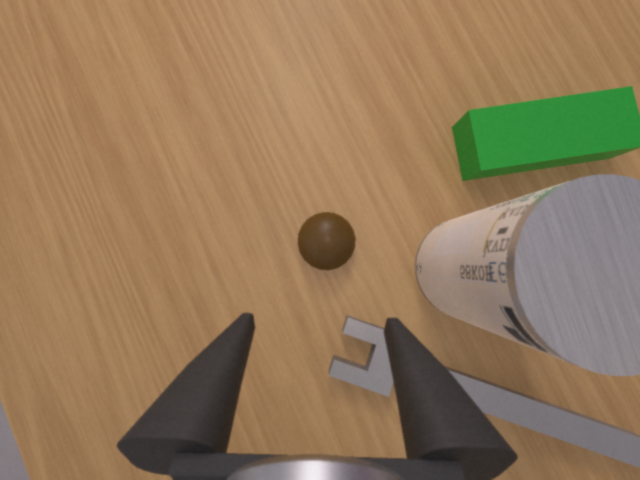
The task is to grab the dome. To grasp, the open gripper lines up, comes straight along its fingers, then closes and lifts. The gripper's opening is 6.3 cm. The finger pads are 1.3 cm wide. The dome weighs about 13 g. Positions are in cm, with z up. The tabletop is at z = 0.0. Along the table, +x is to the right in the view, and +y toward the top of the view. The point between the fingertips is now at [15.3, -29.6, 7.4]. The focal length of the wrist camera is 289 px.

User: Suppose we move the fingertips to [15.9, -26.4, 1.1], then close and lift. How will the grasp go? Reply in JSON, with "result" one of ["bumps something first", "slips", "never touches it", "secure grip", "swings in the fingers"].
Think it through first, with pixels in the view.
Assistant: Open fingertips: [283, 256] and [372, 259]
Their height above the table: 1.1 cm
Way in: clear.
The fingers overlap it by 0.6 cm from their tips.
They meet a corner or a slope.
That's too steep for friction to hold.
Answer: {"result": "slips"}

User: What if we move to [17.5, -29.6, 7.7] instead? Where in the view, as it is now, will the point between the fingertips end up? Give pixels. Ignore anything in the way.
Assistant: [366, 324]

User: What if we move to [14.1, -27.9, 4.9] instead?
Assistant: [298, 284]
